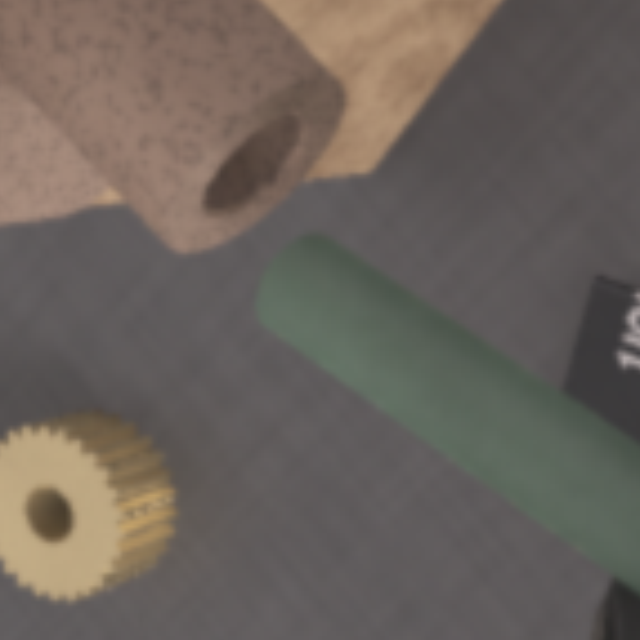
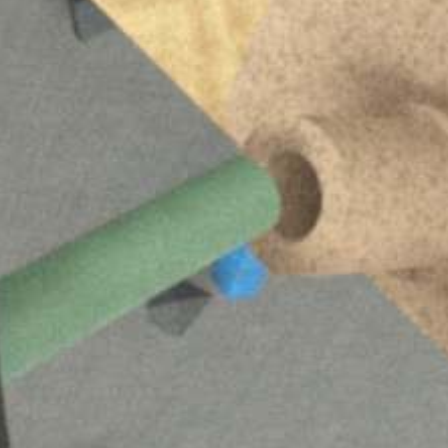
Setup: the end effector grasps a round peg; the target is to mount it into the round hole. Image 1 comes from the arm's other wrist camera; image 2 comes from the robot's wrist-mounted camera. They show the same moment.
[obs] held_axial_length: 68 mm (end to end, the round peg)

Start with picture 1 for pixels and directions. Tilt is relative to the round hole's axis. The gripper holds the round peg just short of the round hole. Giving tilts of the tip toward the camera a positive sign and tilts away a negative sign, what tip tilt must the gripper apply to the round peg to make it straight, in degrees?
+18.5°

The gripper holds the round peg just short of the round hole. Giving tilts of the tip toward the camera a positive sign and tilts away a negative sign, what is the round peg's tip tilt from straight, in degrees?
-18.5°

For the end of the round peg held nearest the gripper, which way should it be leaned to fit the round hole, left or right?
left

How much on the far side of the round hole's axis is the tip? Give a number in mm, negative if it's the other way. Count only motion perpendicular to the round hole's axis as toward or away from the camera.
-1.5
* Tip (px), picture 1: x=298, y=282
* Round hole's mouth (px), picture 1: x=256, y=166
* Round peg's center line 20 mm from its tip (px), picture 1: x=474, y=404
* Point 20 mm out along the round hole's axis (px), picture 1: x=419, y=335
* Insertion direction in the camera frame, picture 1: [-0.69, -0.72, 0.11]
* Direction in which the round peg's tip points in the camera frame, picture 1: [-0.74, -0.53, 0.42]
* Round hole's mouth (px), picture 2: x=286, y=195
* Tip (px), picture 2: x=250, y=192
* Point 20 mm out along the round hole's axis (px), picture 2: x=159, y=198
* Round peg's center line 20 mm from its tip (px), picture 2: x=119, y=264
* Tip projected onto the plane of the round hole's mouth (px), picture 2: x=313, y=190
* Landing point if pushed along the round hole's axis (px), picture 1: x=215, y=195

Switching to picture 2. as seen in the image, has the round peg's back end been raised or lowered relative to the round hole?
it's been lowered.

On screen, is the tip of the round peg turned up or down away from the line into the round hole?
up
